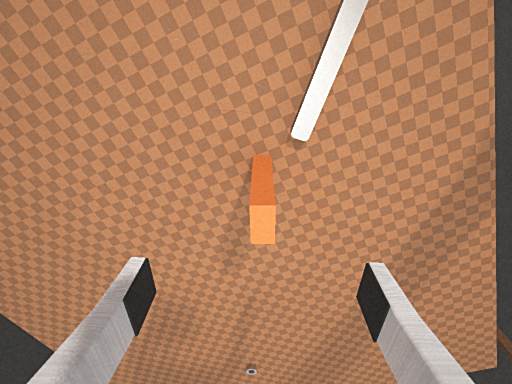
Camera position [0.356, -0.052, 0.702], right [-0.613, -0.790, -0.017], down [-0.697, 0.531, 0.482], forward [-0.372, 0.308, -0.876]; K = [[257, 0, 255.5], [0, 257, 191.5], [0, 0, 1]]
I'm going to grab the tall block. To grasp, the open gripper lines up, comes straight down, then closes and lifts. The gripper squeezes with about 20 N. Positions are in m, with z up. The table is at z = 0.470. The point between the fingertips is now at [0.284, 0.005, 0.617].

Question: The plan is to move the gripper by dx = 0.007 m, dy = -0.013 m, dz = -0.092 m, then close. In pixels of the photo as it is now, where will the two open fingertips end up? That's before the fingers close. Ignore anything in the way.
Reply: [203, 168] and [331, 170]

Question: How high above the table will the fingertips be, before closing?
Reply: 0.056 m

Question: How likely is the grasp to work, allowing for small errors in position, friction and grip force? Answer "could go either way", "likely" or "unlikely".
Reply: could go either way

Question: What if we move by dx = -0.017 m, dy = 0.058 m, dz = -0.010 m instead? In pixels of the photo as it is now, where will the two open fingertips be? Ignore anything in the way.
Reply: [114, 320] and [276, 324]

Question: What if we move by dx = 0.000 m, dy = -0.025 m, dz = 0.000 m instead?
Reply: [191, 250] and [413, 255]
